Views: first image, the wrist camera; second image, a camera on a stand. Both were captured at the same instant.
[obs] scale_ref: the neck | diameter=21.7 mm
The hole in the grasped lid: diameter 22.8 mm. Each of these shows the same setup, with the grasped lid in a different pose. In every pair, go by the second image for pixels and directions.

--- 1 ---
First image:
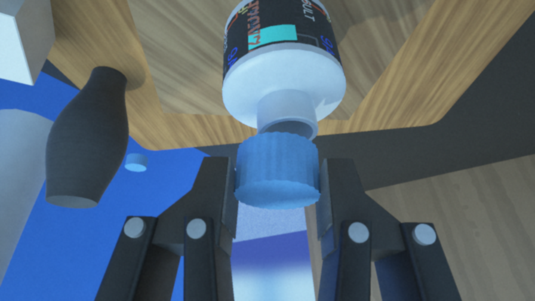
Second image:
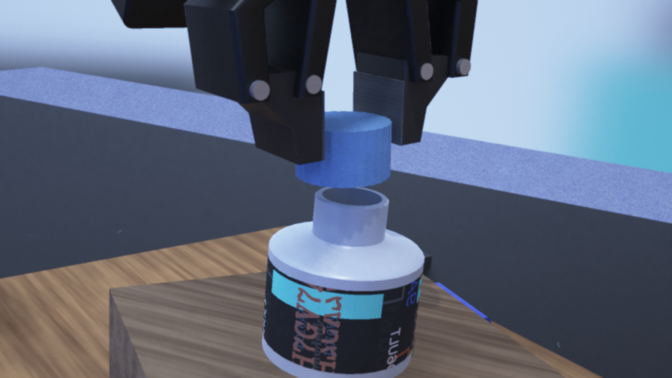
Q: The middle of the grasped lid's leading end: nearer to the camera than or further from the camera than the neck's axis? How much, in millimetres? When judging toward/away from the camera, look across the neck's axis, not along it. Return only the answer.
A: Nearer, 2.6 mm

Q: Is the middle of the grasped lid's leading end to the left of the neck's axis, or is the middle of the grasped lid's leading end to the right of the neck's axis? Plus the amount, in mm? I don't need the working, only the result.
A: Left, 3.4 mm

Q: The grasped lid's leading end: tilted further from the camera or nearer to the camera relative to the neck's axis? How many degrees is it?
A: Further, 2 degrees
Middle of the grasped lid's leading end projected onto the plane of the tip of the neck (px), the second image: [340, 197]
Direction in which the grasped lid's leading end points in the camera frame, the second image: [-0.01, 0.95, 0.31]

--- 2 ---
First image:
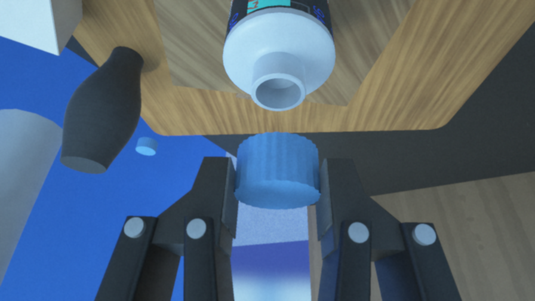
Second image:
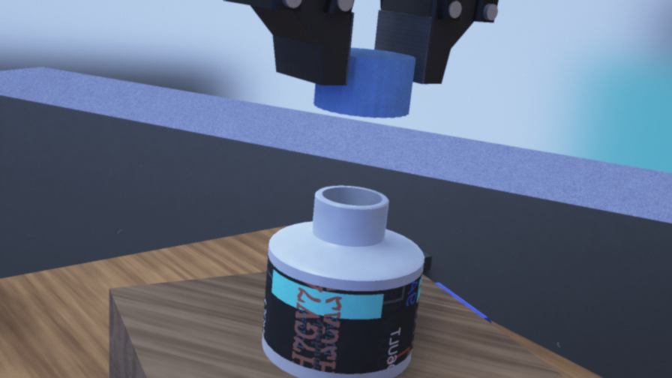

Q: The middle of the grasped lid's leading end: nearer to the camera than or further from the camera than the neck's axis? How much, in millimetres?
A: 0.0 mm

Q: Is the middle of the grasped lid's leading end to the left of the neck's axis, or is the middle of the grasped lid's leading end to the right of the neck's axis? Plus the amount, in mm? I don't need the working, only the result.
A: 0.0 mm

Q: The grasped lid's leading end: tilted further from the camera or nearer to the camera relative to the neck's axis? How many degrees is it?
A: 0 degrees
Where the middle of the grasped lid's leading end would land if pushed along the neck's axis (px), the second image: [352, 196]
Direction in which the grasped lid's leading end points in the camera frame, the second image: [-0.09, 0.95, 0.28]

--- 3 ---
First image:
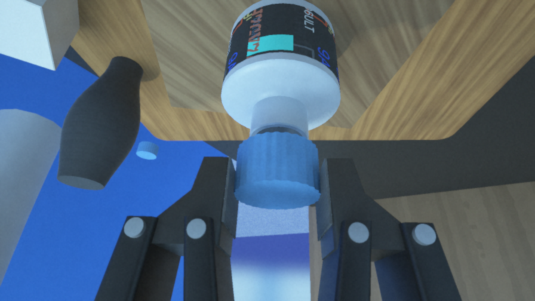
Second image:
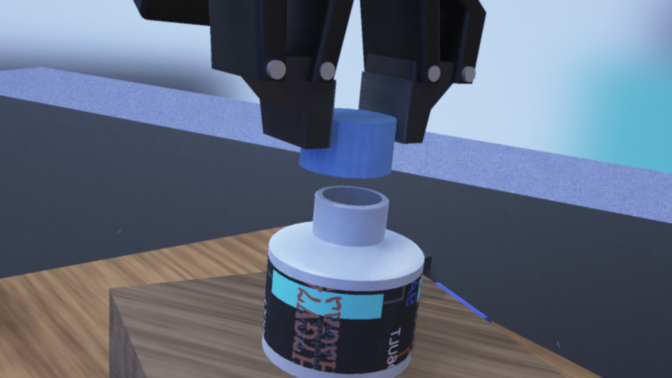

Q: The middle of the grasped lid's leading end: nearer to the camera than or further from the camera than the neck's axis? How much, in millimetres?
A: Further, 3.0 mm

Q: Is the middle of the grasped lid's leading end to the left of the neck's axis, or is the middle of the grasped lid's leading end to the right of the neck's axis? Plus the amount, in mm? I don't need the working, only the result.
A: Left, 2.9 mm

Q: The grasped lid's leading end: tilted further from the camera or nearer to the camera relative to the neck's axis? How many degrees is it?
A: Nearer, 2 degrees
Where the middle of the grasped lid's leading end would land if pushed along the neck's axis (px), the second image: [342, 192]
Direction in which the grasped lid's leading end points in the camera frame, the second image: [-0.09, 0.96, 0.25]

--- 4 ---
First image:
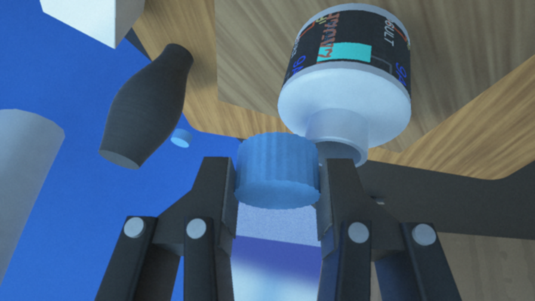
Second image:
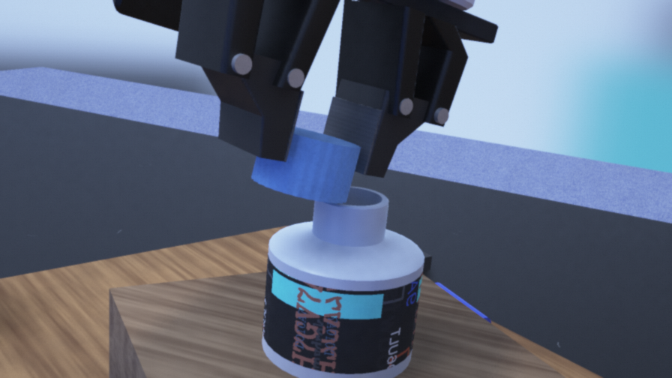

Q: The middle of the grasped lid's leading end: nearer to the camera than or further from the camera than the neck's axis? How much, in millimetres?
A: Nearer, 10.9 mm

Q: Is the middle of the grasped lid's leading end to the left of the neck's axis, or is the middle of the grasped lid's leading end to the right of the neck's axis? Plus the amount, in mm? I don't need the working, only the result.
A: Left, 15.2 mm

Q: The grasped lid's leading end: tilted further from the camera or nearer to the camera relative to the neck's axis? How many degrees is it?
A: Nearer, 8 degrees
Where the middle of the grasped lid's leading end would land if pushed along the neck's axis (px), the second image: [298, 202]
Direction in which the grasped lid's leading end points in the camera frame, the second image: [-0.25, 0.96, 0.14]

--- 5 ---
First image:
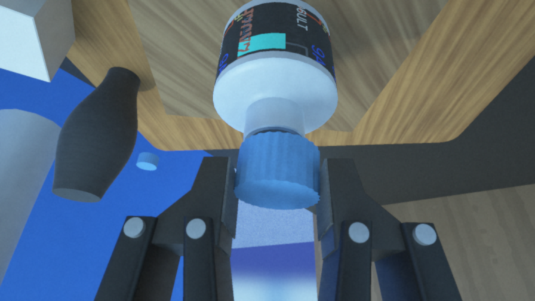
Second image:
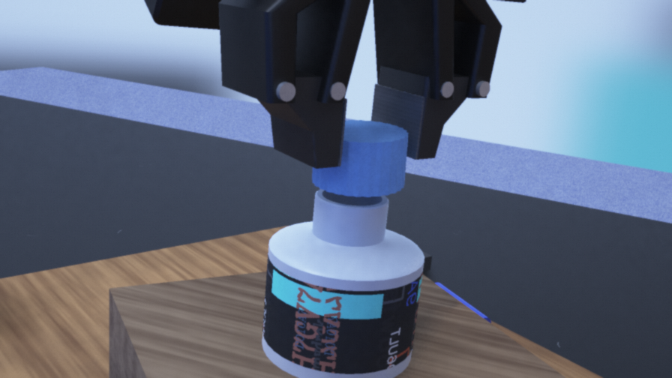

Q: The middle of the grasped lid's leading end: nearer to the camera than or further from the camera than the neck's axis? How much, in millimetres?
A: Further, 1.3 mm

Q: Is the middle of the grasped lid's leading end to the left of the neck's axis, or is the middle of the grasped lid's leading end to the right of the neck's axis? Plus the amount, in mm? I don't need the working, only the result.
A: Right, 1.3 mm

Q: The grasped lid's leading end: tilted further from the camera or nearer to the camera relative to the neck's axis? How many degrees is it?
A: Further, 2 degrees
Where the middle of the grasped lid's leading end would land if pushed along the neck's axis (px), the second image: [356, 195]
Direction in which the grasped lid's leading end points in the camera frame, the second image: [-0.04, 0.95, 0.32]
